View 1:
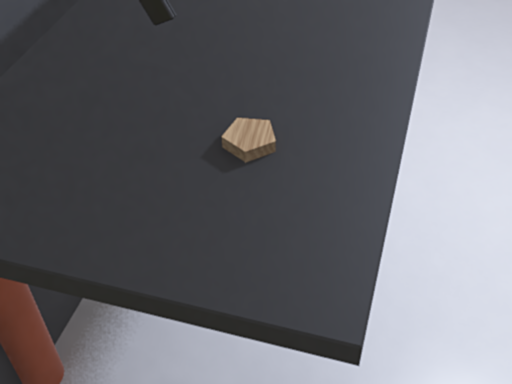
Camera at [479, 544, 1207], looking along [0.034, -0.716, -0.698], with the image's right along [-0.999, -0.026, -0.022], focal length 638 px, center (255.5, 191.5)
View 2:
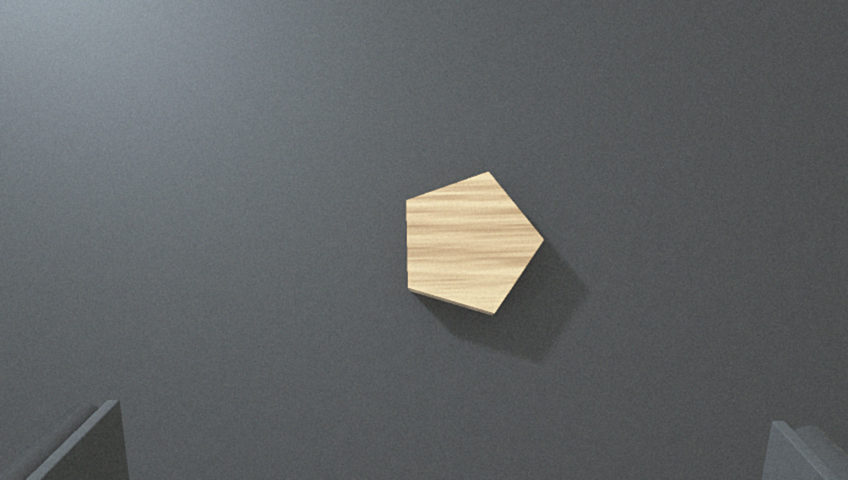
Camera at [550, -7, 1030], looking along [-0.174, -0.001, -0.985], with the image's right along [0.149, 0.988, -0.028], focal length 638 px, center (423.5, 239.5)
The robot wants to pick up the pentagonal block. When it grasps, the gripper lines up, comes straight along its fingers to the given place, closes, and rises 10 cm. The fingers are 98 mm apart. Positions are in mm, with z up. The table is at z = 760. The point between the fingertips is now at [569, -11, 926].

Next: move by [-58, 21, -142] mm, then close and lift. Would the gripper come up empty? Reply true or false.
true
